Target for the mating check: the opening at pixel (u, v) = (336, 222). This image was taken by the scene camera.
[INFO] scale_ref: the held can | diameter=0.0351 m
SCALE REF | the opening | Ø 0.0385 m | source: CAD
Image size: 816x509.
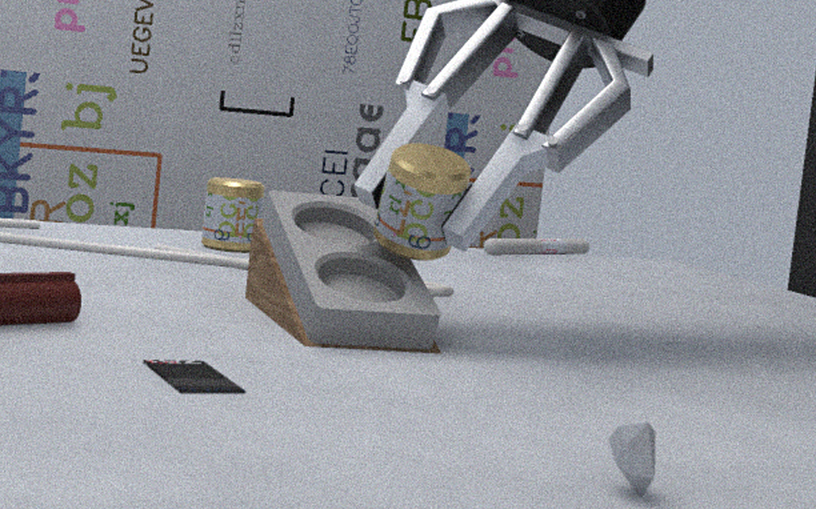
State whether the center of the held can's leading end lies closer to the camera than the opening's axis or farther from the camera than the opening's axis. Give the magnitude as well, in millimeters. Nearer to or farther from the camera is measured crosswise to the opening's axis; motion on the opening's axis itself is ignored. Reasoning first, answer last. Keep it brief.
Leading end at (410, 243), opening at (336, 222)
Gap along the axis ≈ 6.5 mm
Pushed straight in, it lands at (407, 256)
Its miss has a component of 15.4 px closer to the camera
Scale that way ≈ 0.96 px/mm
Offset = 15.4 / 0.96 = 16.0 mm
So: closer, 16.0 mm
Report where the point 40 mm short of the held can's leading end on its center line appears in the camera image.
(431, 162)
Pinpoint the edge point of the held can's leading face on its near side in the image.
(408, 258)
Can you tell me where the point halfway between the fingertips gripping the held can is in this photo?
(408, 218)
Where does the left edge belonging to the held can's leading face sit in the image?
(376, 234)
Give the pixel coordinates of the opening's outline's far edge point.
(341, 205)
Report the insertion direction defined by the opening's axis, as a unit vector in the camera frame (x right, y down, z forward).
[-0.17, 0.90, 0.40]
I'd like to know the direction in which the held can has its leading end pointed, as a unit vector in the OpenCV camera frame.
[-0.17, 0.90, 0.40]
